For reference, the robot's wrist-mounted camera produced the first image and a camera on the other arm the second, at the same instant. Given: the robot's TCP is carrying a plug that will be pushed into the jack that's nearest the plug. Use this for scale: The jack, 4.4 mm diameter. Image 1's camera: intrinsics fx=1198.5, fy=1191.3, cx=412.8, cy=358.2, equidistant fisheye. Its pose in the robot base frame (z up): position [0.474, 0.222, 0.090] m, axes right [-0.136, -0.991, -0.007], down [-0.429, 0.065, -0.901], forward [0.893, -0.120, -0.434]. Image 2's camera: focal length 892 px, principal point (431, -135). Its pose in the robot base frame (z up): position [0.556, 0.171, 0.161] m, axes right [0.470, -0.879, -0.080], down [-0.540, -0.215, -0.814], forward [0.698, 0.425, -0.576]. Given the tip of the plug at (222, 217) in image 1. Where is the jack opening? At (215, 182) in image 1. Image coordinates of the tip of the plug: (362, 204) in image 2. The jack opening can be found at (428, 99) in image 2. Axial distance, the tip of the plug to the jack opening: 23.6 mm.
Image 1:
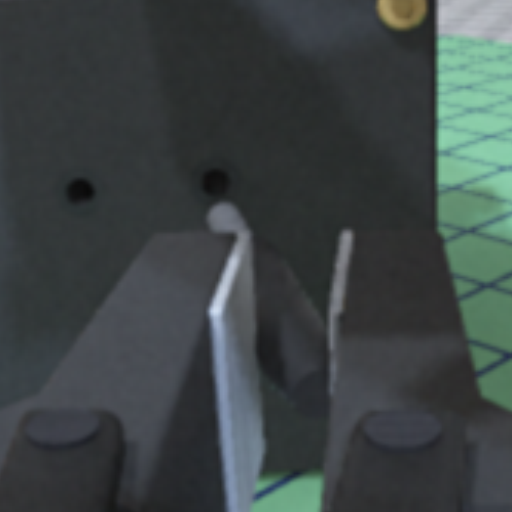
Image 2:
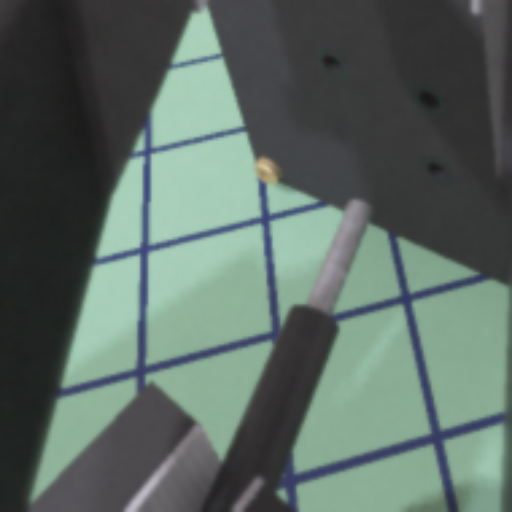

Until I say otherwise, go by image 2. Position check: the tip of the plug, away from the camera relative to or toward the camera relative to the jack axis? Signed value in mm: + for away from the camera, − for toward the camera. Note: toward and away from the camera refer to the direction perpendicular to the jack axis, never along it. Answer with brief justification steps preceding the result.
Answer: Image 2: tip at (362, 204), jack at (428, 99)
Image 1: tip at (222, 217), jack at (215, 182)
Let g be the gap along the axis, d the offset away from image 2's camera, and s the offset to the right in image 2
s ≈ 0.2 mm
In image 2 it looks 18.3 mm out along the axis: 0.84 g + 0.54 d = 18.3
In image 1 it looks 4.3 mm out along the axis: 0.29 g + 0.91 d + 0.3 s = 4.3
Solving: g = 23.6 mm, d = -2.9 mm
So: -2.9

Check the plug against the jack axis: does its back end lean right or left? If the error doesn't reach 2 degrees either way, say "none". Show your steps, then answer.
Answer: Tip at (362, 204)
30 mm back along its center line: (276, 412)
If it were straight, that would be at (239, 394)
The difference has a component of 40.9 px right
At about 8.02 px/mm, that's 40.9 / 8.02 = 5.1 mm
Its back end leans asin(5.1 / 30) = 10° that way, so its tip points left
So: right

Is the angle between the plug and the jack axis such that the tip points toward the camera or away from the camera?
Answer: away
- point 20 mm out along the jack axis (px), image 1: (213, 227)
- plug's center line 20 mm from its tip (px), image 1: (253, 274)
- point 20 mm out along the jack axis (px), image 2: (368, 192)
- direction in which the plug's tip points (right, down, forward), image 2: [0.30, -0.58, 0.75]
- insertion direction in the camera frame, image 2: [0.47, -0.54, 0.70]
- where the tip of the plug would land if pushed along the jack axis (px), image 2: (434, 92)
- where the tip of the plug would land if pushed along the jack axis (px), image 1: (224, 165)
